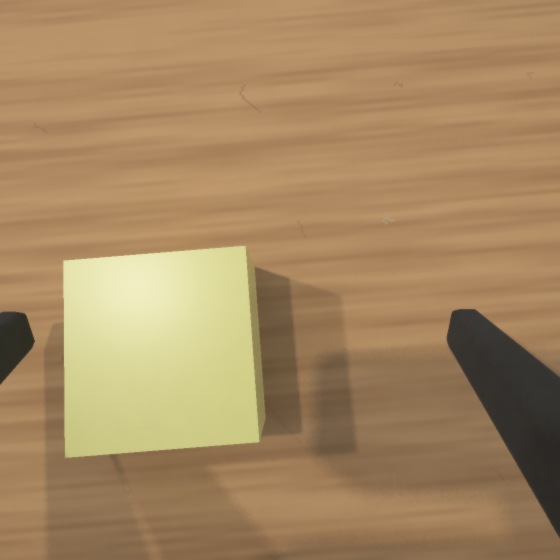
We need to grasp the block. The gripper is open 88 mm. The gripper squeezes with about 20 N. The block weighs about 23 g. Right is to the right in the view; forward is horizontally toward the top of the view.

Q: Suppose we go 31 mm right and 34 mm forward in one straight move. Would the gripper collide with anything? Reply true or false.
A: true
